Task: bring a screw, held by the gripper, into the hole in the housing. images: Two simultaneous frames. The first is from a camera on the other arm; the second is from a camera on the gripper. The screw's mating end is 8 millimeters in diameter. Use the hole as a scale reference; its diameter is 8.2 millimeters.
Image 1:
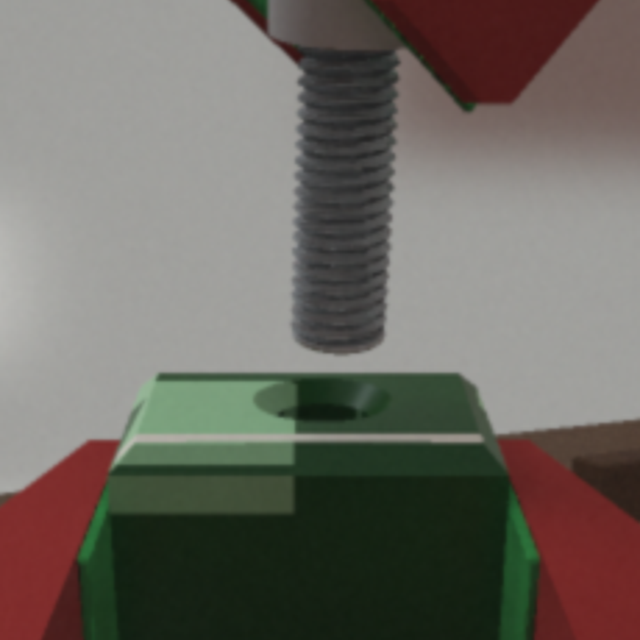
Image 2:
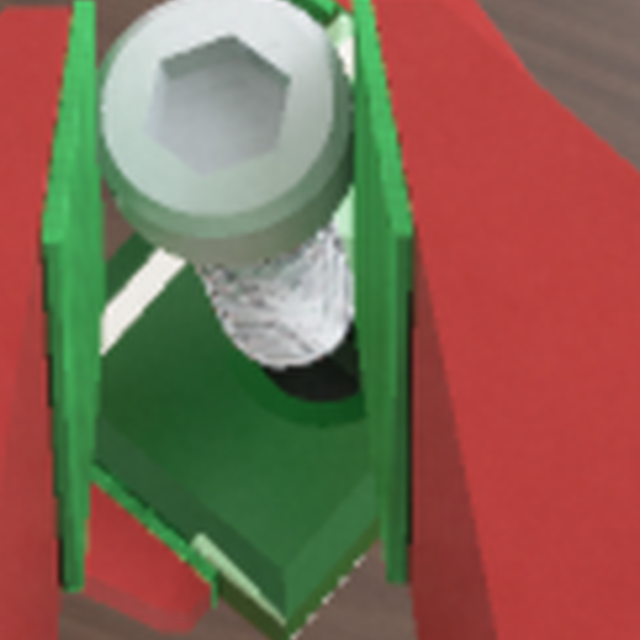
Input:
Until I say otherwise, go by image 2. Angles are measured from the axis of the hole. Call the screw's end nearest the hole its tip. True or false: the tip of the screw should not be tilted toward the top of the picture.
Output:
False
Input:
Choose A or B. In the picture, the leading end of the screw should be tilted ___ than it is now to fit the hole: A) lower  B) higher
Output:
B
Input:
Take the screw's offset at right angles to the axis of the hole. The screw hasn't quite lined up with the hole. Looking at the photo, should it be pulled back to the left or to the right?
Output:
It should be pulled back to the right.
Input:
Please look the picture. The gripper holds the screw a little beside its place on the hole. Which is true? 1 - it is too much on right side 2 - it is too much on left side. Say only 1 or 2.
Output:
2
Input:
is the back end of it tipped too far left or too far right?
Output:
left
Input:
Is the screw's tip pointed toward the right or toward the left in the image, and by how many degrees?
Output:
Toward the right, 7.0°
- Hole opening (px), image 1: (322, 398)
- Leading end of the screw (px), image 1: (337, 336)
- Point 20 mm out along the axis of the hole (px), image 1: (323, 166)
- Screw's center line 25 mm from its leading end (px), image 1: (349, 37)
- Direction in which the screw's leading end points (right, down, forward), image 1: [-0.03, 0.85, 0.52]
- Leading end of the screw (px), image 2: (287, 302)
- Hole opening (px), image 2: (322, 329)
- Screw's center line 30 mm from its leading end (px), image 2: (218, 108)
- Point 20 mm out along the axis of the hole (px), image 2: (333, 243)
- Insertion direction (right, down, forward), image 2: [-0.01, 0.29, 0.96]
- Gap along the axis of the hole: 6.0 mm
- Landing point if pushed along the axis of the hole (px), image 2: (286, 325)
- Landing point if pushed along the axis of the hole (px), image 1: (337, 405)
